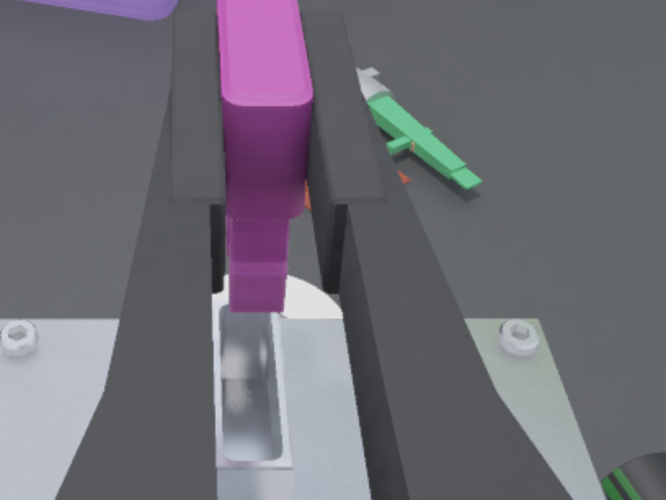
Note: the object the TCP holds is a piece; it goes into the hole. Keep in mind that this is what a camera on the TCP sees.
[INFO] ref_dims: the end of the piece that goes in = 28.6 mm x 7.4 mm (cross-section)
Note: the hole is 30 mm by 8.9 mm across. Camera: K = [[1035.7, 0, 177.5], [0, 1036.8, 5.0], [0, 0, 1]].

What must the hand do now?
It's lined up and straight, so push it straight in.
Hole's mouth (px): (248, 376)
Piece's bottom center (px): (251, 244)
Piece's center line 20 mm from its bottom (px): (256, 134)
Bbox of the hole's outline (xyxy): [218, 303, 284, 460]
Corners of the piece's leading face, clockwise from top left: (223, 185), (271, 185), (284, 313), (228, 313)
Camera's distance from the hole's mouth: 17.5 cm
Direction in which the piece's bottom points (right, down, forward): [0.01, 0.86, 0.52]
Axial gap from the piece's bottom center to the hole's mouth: 28 mm
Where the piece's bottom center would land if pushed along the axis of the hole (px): (247, 376)
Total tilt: 0 deg
